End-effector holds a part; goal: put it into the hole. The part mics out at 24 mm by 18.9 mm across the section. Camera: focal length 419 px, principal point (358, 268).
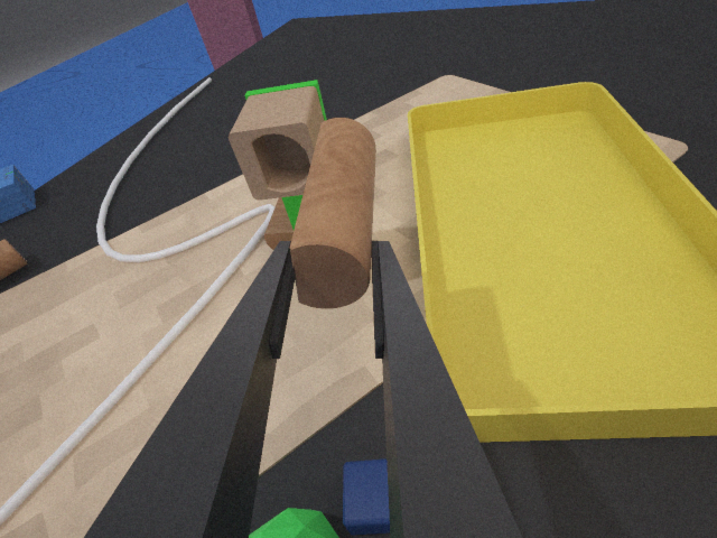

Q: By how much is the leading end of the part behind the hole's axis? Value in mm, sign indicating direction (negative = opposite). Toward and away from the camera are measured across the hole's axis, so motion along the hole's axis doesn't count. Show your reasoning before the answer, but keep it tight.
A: Tip at (342, 149), hole at (278, 164)
Gap along the axis ≈ 16.3 mm
Pushed straight in, it lands at (344, 127)
Its miss has a component of 53.0 px toward the viewer
Scale that way ≈ 2.25 px/mm
Offset = 53.0 / 2.25 = 23.6 mm
Answer: -23.6
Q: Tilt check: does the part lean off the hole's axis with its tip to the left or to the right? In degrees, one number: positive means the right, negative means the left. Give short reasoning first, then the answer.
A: Tip at (342, 149)
50 mm back along its center line: (327, 242)
If it were straight, that would be at (331, 243)
The difference has a component of 4.1 px to the left
At about 3.68 px/mm, that's 4.1 / 3.68 = 1.1 mm
Its rear end leans asin(1.1 / 50) = 1° that way, so its tip points to the right
Answer: 1
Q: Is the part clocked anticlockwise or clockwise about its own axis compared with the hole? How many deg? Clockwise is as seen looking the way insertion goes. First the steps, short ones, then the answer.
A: Across its tip, its midline runs from (317, 148) to (367, 149)
Matched to the hole, that would run from (318, 152) to (367, 146)
So it's rolled about 9° clockwise
Answer: Clockwise, 9 degrees
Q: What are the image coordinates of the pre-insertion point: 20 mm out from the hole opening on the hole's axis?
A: (269, 192)
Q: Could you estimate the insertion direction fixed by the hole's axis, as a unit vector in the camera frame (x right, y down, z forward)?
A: [0.03, -0.71, 0.70]
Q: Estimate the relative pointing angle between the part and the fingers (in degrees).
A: 8 degrees
